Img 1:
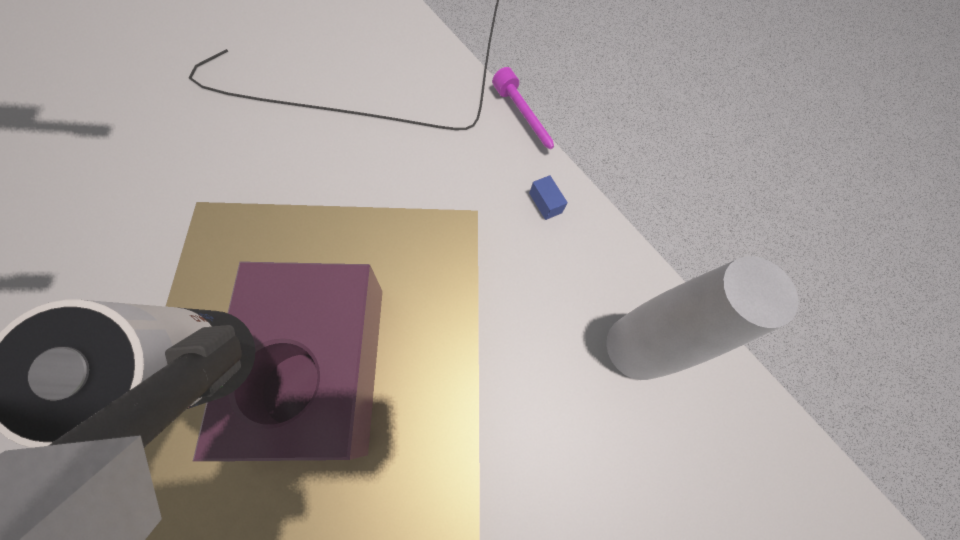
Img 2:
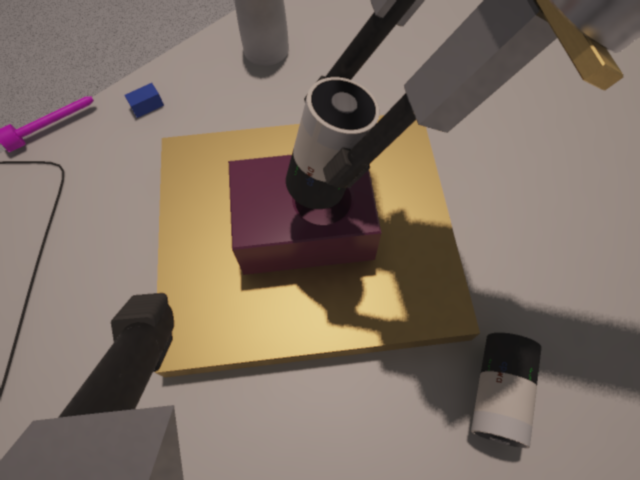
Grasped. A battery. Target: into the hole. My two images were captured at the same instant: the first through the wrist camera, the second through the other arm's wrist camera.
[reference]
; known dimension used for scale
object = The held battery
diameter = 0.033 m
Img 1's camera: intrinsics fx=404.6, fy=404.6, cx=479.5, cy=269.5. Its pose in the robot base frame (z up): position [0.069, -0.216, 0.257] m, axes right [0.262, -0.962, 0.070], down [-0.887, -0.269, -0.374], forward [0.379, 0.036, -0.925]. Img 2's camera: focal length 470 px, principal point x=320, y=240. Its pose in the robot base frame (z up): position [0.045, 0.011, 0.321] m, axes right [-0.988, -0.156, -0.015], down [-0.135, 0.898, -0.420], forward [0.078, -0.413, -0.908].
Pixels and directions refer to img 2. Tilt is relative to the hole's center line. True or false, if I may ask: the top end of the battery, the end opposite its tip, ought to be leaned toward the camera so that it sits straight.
True

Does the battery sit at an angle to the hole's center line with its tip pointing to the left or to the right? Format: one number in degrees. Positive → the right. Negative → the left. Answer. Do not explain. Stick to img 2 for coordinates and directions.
-13

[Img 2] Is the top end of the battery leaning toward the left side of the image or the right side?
Right side

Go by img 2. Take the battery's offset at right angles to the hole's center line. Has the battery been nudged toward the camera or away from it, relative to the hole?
Toward it

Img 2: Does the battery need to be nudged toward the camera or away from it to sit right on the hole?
Away from it

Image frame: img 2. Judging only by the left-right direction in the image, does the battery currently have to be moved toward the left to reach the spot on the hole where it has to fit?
No
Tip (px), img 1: x=208, y=355
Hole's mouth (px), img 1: x=274, y=381
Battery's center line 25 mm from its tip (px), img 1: x=165, y=360
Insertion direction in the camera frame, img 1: [-0.07, 0.37, 0.92]
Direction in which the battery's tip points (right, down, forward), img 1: [-0.12, 0.14, 0.98]
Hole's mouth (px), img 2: x=323, y=198
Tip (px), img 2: x=315, y=184
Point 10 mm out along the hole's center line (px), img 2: x=323, y=189
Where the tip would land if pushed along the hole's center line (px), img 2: x=316, y=214
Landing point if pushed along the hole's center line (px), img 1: x=251, y=369

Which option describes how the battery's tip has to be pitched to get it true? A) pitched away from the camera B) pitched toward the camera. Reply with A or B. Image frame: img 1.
B

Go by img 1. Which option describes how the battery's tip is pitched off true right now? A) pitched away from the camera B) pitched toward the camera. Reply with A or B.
A

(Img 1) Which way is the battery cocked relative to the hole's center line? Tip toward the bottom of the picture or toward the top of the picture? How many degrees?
Up, 12°

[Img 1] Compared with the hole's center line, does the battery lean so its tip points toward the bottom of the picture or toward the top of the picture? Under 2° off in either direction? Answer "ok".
Up
